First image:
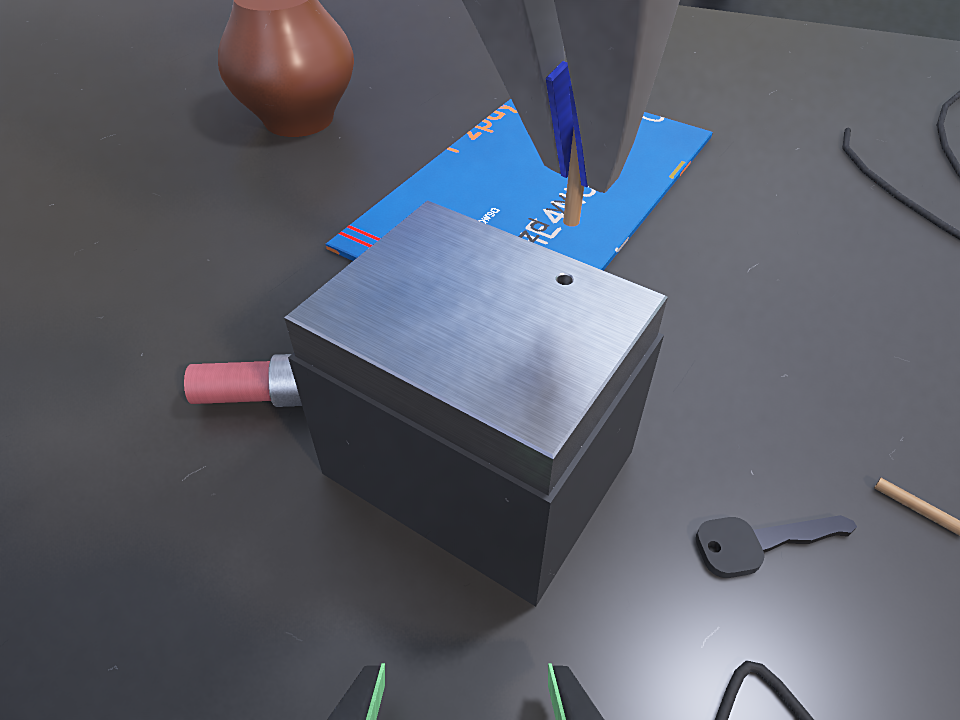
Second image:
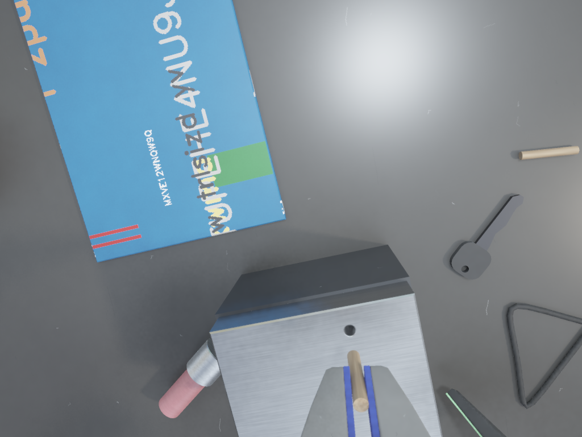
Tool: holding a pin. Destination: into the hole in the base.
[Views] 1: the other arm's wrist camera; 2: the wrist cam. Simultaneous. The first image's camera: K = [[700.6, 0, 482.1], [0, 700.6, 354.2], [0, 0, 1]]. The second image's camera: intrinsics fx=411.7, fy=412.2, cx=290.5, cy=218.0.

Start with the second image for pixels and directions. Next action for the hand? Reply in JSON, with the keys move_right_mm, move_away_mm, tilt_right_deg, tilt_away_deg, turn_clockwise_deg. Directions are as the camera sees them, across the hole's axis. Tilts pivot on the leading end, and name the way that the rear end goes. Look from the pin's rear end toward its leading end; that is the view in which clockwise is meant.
{"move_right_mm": 0.0, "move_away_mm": -0.1, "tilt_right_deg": 0, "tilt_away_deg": 0, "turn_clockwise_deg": 0}
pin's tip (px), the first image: (571, 221)
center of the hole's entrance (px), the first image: (564, 279)
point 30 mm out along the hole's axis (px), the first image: (575, 187)
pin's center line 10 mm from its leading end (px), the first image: (575, 188)
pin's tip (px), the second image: (353, 356)
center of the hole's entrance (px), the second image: (349, 330)
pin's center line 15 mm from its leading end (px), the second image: (357, 380)
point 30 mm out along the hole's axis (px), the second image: (355, 372)
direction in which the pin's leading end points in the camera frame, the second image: [0.07, -0.16, 0.98]
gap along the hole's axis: 20 mm
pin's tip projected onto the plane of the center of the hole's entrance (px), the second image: (349, 331)
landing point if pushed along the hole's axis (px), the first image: (564, 279)
